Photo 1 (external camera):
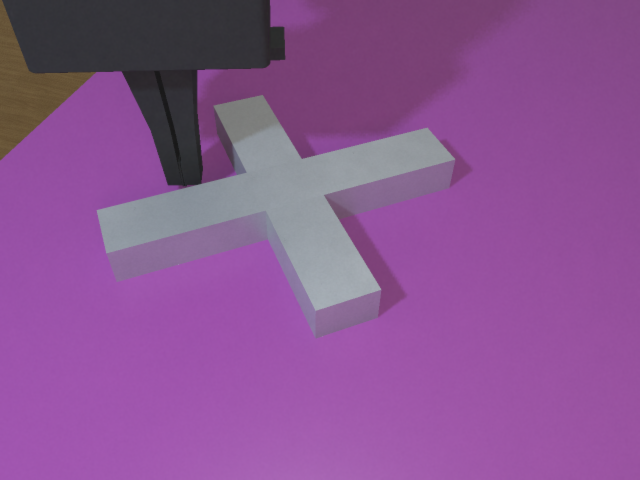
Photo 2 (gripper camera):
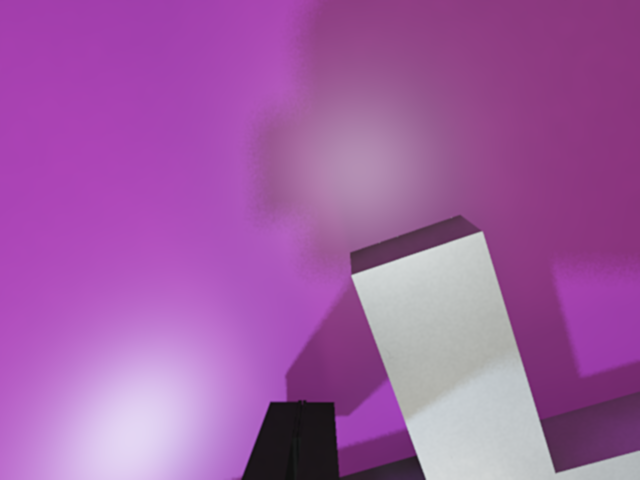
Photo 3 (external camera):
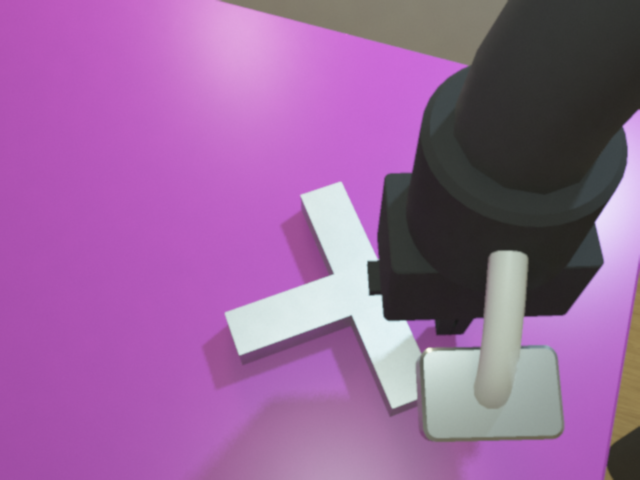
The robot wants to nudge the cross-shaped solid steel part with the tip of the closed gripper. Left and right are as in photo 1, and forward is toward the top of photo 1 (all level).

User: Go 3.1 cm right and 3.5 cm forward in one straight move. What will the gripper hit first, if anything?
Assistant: The cross-shaped solid steel part
